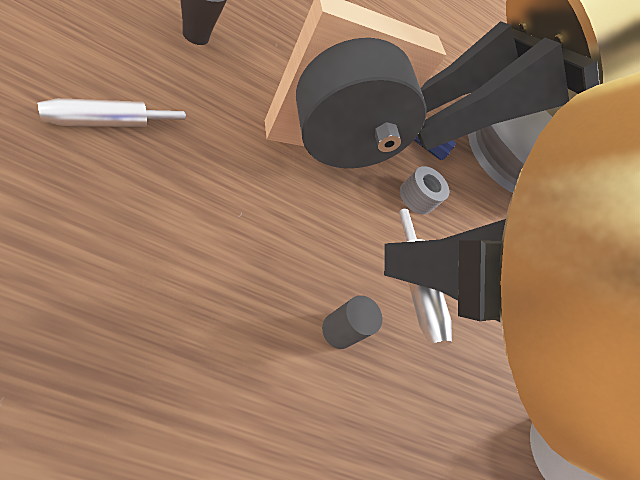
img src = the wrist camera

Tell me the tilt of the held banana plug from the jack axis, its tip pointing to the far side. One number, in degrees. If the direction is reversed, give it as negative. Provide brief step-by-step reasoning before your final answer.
Tip at (403, 210)
50 mm back along its center line: (435, 324)
If it were straight, that would be at (436, 328)
The difference has a component of 3.3 px to the near side
At about 0.54 px/mm, that's 3.3 / 0.54 = 6.1 mm
Its tail end leans asin(6.1 / 50) = 7° that way, so its tip points to the far side
=> 7
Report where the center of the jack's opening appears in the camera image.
(389, 144)
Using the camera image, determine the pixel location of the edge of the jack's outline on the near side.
(388, 141)
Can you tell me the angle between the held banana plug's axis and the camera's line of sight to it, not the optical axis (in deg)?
55°
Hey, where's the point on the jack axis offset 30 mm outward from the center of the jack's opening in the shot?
(405, 199)
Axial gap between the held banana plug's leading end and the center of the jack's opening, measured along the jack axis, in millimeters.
33.7 mm
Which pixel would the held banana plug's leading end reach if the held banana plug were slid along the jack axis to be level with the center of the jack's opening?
(385, 148)
